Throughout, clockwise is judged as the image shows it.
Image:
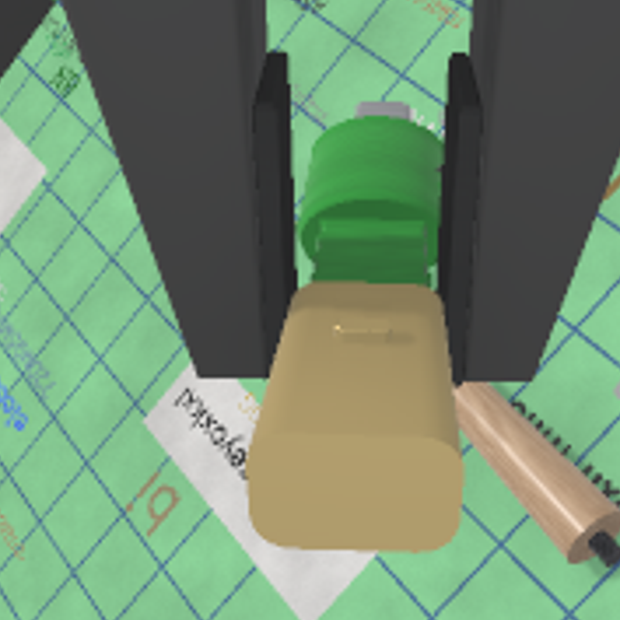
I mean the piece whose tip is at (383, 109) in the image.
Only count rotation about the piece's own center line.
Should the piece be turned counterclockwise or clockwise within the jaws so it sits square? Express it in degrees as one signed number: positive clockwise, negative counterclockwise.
0.0
